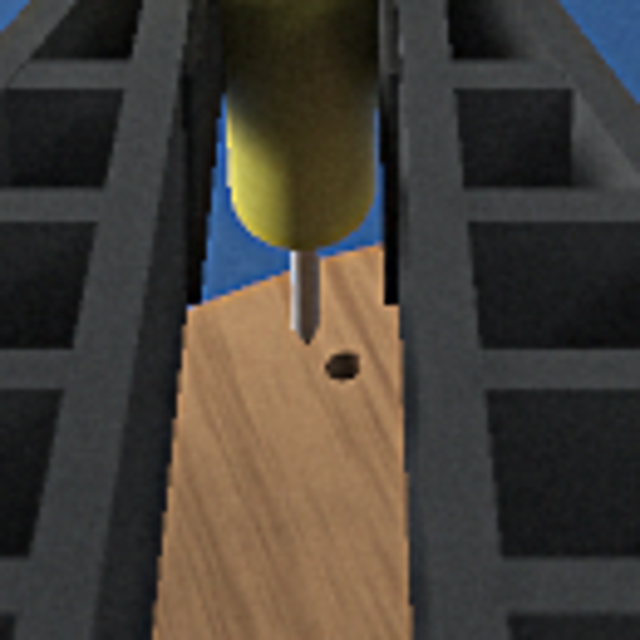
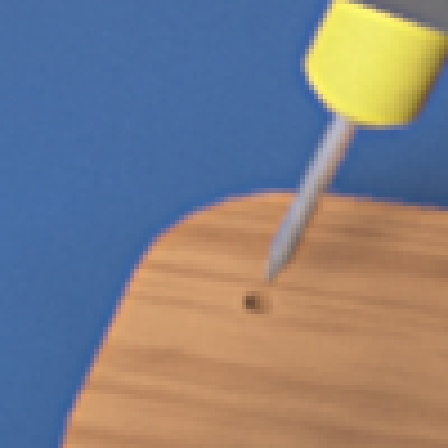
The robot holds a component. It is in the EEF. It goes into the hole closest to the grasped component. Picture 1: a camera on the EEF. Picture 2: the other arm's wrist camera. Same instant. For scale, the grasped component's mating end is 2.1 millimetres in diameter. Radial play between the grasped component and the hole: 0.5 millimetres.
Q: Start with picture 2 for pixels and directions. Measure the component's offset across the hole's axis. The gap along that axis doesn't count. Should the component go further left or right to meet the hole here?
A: left
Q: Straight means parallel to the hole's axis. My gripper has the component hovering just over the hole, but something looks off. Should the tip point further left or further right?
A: Further right.
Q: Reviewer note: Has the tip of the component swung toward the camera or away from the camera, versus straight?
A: The tip has swung 3° away from the camera.
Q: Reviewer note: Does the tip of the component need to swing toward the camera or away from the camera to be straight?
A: The tip needs to swing 3° toward the camera.
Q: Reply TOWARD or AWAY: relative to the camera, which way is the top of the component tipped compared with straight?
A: TOWARD
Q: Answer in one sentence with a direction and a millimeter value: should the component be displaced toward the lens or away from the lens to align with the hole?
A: It should be displaced 3 mm away from the lens.
